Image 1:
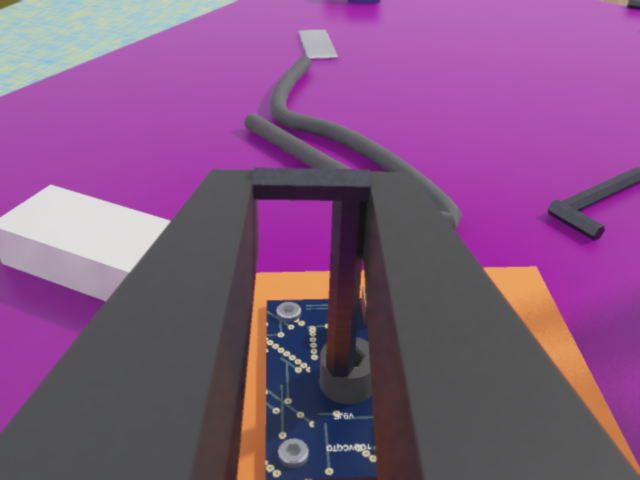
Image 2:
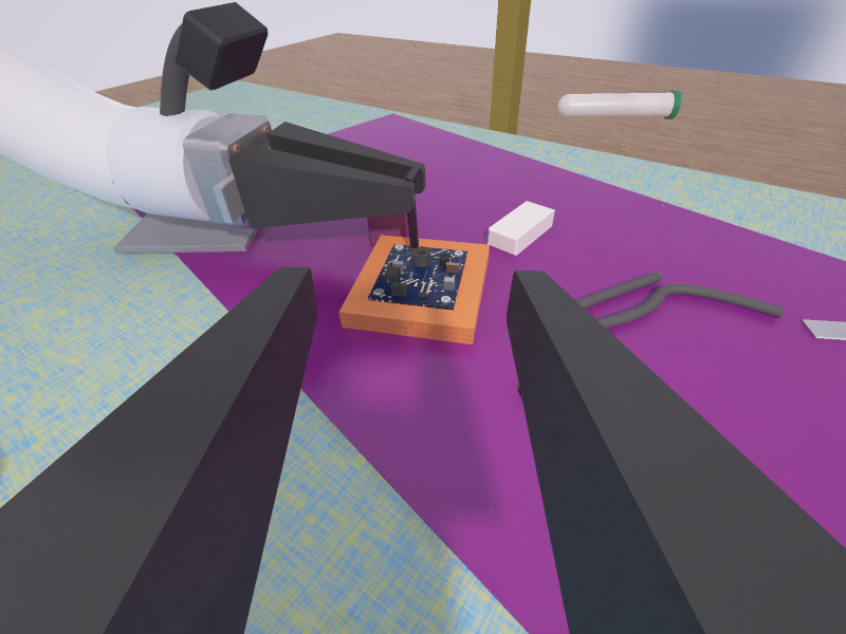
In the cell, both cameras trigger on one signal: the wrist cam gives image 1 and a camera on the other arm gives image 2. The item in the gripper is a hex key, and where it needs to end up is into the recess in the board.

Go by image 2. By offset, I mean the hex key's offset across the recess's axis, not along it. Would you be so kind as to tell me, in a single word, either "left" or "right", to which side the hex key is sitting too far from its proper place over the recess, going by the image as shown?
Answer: left
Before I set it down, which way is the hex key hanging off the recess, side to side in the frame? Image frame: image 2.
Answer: Left
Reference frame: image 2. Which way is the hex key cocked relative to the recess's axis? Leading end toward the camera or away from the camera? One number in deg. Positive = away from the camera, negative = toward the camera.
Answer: -1
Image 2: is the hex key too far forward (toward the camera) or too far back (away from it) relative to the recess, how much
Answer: too far back, 3.6 mm
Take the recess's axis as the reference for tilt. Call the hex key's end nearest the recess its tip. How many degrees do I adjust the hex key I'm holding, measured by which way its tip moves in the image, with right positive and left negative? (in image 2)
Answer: -2°
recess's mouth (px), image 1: [349, 356]
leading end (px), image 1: [339, 368]
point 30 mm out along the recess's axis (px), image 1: [356, 243]
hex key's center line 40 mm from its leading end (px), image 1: [349, 211]
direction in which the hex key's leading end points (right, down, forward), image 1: [-0.02, 0.78, 0.62]
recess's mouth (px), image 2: [421, 251]
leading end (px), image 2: [414, 246]
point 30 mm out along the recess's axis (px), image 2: [420, 209]
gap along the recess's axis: 1.7 mm
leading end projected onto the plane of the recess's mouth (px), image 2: [414, 248]
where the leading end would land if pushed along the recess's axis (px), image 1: [339, 374]
